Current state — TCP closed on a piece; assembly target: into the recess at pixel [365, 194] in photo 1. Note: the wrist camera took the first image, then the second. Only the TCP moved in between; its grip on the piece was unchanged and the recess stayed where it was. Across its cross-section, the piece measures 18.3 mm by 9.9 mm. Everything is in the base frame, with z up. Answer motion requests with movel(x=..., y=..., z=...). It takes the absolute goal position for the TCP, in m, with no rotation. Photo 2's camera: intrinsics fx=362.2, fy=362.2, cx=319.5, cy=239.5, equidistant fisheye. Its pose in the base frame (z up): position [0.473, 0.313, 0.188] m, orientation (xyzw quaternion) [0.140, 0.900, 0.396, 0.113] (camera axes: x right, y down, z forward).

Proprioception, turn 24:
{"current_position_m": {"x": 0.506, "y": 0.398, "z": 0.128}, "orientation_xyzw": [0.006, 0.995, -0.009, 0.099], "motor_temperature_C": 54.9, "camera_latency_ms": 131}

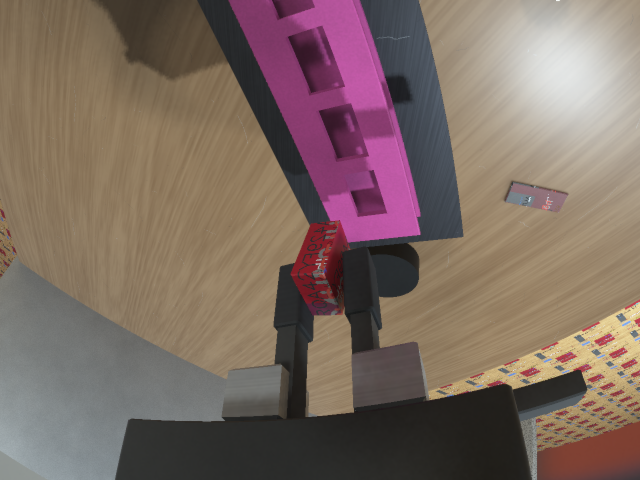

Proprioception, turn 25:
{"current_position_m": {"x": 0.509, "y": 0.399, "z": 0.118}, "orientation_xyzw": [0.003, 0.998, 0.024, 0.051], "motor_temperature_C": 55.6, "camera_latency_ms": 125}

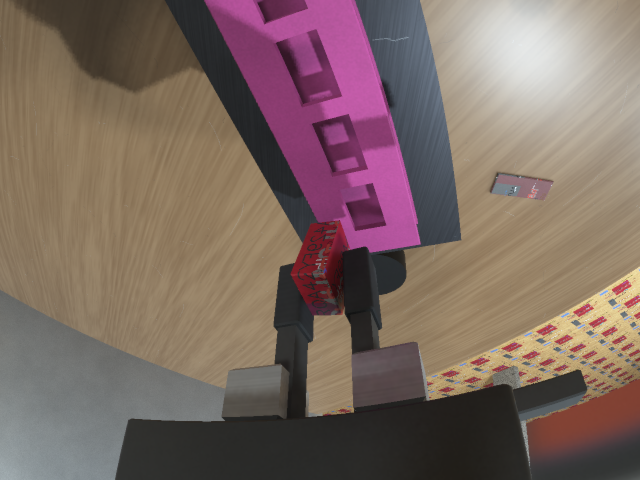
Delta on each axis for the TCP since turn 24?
{"x": 0.003, "y": 0.001, "z": -0.010}
